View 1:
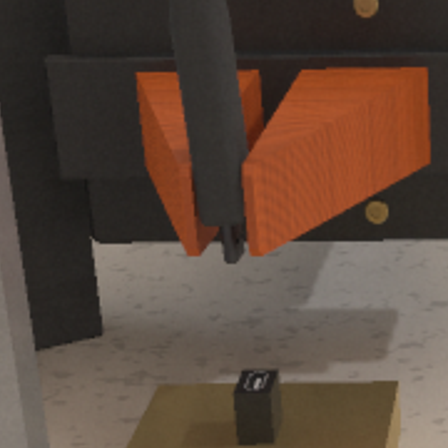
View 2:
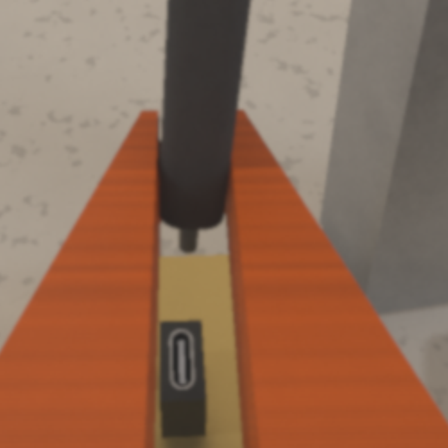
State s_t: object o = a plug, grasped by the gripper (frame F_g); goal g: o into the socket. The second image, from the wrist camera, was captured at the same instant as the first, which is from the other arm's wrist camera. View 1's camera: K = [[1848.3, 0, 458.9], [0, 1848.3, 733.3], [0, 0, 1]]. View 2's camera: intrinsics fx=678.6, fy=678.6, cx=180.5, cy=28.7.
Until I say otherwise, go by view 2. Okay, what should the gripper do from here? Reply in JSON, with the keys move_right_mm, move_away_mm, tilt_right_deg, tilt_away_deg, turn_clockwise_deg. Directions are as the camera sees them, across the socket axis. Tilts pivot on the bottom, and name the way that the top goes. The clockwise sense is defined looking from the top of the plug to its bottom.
{"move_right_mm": -1.1, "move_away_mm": -3.8, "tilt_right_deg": -4, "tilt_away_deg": 1, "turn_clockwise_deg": -2}
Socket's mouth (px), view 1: (256, 380)
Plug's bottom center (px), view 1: (235, 258)
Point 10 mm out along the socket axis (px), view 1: (251, 326)
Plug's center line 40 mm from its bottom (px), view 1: (198, 10)
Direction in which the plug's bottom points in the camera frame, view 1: [0.09, 0.87, 0.49]
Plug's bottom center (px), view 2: (187, 229)
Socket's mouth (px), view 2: (181, 358)
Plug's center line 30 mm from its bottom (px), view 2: (202, 44)
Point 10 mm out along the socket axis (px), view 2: (180, 316)
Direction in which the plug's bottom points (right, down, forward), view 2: [-0.05, 0.83, 0.55]
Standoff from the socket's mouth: 23.3 mm
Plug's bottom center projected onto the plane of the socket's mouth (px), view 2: (188, 334)
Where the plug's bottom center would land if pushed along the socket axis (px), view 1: (246, 388)
